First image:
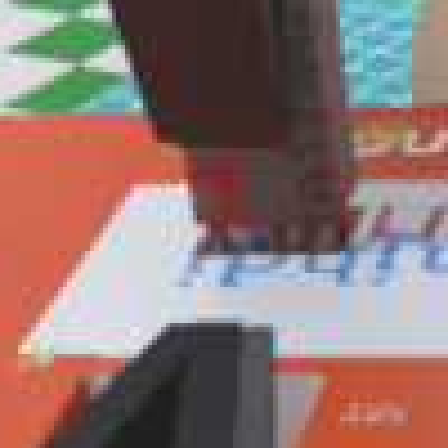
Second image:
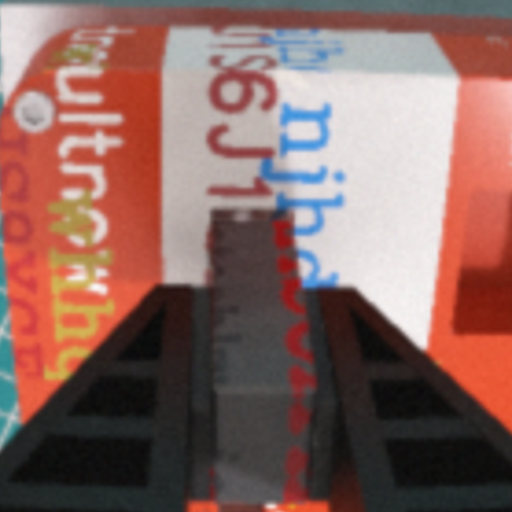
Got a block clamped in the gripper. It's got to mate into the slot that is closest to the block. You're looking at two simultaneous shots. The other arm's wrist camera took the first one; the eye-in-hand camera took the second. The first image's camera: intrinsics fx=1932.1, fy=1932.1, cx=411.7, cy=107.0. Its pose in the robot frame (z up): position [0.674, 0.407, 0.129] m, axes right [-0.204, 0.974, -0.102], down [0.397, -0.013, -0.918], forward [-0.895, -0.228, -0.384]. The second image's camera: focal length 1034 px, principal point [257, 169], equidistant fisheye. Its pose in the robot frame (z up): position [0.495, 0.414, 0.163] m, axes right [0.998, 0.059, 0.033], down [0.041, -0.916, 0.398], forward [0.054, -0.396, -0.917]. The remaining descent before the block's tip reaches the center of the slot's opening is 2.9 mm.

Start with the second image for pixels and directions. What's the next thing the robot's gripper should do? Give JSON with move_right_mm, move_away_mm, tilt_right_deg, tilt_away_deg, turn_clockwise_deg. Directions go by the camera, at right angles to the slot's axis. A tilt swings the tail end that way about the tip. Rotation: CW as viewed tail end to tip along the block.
{"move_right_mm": 0.0, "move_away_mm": 0.3, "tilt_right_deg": 0, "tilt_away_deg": 0, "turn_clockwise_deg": 0}
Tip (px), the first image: [278, 206]
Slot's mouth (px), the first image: [279, 231]
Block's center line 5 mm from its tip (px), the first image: [272, 162]
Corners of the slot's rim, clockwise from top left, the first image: [218, 208], [367, 206], [344, 255], [189, 256]
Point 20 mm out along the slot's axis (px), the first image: [253, 52]
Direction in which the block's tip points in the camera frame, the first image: [0.10, 0.92, 0.38]
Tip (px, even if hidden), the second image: [251, 272]
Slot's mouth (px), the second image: [250, 263]
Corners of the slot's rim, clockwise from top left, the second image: [209, 207], [295, 208], [289, 316], [207, 315]
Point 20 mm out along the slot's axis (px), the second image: [255, 346]
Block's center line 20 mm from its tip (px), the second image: [256, 358]
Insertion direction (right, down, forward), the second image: [-0.03, -0.40, 0.92]
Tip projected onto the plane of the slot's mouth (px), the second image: [250, 261]
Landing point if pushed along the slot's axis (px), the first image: [282, 231]
